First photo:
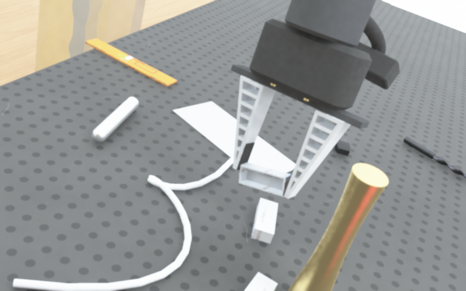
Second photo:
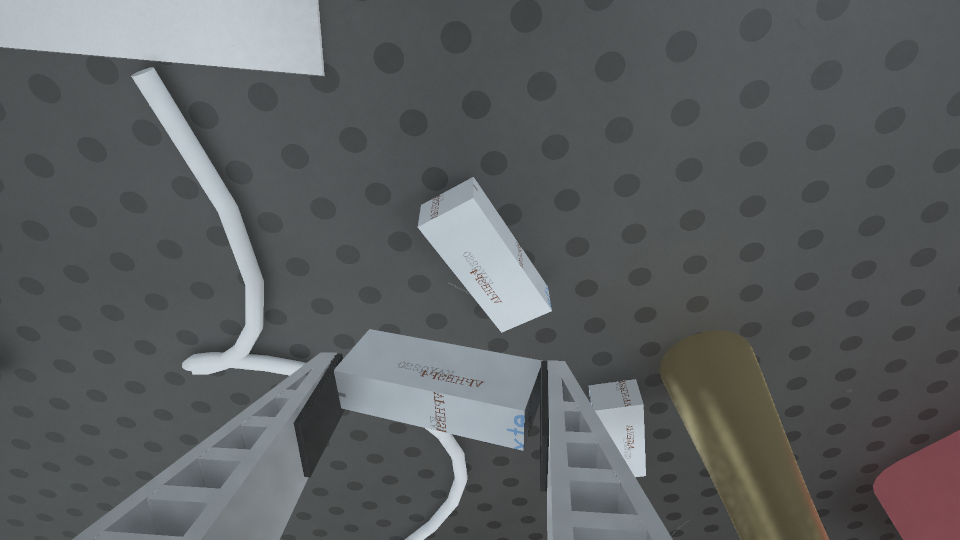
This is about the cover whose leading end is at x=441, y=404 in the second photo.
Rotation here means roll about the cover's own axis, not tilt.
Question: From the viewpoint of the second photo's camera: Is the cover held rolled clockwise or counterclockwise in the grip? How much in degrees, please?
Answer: Clockwise, 12.7°
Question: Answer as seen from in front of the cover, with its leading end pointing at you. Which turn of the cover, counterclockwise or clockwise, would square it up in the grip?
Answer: Clockwise
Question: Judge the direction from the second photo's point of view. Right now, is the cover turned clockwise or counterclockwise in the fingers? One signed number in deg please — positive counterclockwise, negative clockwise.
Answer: -12.7
